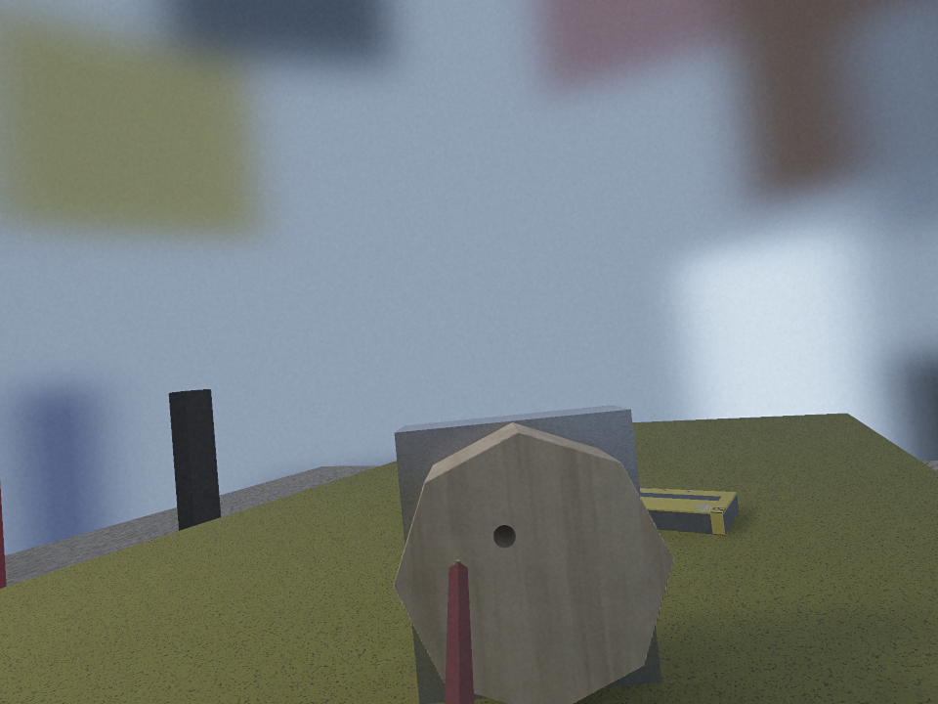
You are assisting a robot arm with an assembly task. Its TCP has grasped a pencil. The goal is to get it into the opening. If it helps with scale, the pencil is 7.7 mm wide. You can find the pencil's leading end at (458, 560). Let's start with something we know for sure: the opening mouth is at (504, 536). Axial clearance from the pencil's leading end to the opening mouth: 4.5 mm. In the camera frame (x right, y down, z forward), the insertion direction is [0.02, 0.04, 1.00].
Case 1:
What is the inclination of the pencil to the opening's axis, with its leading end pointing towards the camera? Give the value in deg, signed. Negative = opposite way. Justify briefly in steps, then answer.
Leading end at (458, 560)
50 mm back along its center line: (458, 637)
If it were straight, that would be at (450, 624)
The difference has a component of 13.7 px farther from the camera
At about 3.68 px/mm, that's 13.7 / 3.68 = 3.7 mm
Its back end leans asin(3.7 / 50) = 4° that way, so its leading end points closer to the camera
Answer: 4
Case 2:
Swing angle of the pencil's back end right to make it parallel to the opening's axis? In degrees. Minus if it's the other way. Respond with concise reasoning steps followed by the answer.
Leading end at (458, 560)
50 mm back along its center line: (458, 637)
If it were straight, that would be at (450, 624)
The difference has a component of 7.9 px right
At about 3.6 px/mm, that's 7.9 / 3.6 = 2.2 mm
Its back end leans asin(2.2 / 50) = 3° that way, so its leading end points left
Answer: -3
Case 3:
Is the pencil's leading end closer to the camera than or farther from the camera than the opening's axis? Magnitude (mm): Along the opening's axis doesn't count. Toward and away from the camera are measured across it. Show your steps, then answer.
Leading end at (458, 560), opening at (504, 536)
Gap along the axis ≈ 4.5 mm
Pushed straight in, it lands at (458, 556)
Its miss has a component of 19.8 px farther from the camera
Scale that way ≈ 2.66 px/mm
Offset = 19.8 / 2.66 = 7.4 mm
Answer: farther, 7.4 mm
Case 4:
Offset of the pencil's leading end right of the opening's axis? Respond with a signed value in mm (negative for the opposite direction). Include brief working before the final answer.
Leading end at (458, 560), opening at (504, 536)
Gap along the axis ≈ 4.5 mm
Pushed straight in, it lands at (458, 556)
Its miss has a component of 46.1 px left
Scale that way ≈ 2.62 px/mm
Offset = 46.1 / 2.62 = 17.6 mm
Answer: -17.6
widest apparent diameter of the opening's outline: 23 px
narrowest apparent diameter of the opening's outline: 22 px
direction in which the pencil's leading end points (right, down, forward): [-0.02, -0.03, 1.00]
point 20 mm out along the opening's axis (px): (507, 554)
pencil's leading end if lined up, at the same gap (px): (505, 540)
